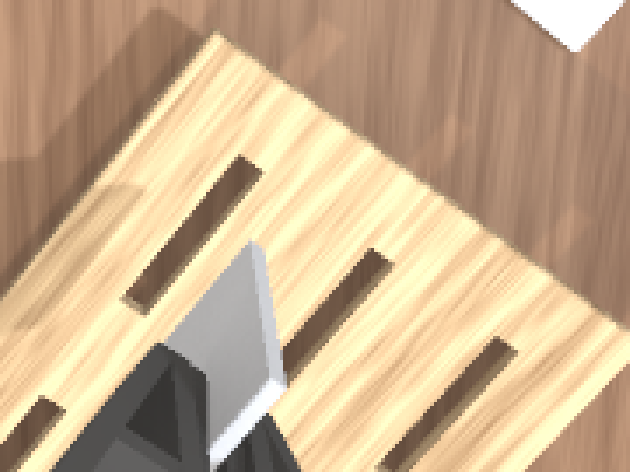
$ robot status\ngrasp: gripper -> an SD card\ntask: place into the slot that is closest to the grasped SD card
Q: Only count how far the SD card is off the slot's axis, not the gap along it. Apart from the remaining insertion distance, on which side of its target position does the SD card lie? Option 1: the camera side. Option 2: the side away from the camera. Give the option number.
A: 2
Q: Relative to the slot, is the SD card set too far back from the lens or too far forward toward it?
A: Too far back from the lens, 1.1 mm.
